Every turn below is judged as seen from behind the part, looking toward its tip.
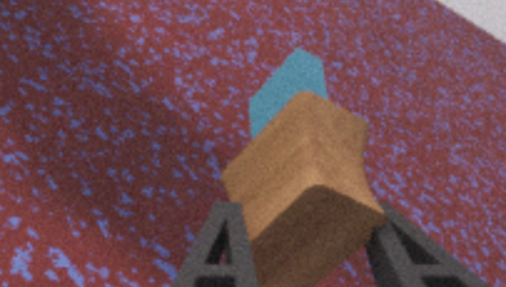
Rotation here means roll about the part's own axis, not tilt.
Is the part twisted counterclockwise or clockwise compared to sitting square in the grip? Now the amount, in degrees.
32° clockwise
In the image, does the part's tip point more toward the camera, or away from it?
away
